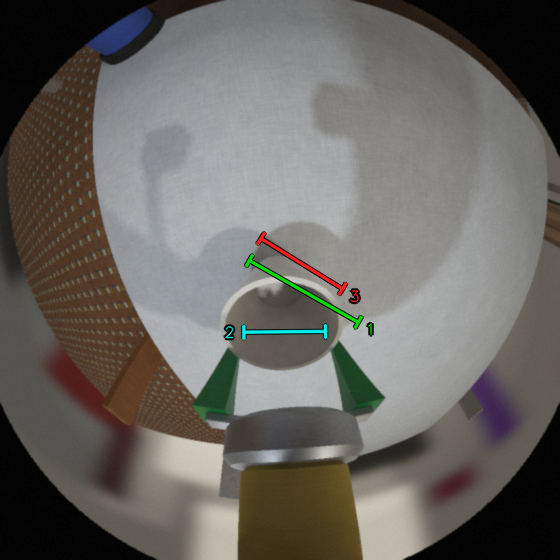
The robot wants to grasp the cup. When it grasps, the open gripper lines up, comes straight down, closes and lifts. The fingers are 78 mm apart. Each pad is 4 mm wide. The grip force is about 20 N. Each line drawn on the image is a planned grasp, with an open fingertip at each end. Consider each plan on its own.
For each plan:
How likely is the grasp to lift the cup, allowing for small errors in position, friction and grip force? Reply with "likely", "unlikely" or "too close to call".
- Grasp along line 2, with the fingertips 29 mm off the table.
unlikely
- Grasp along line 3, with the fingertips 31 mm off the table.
unlikely
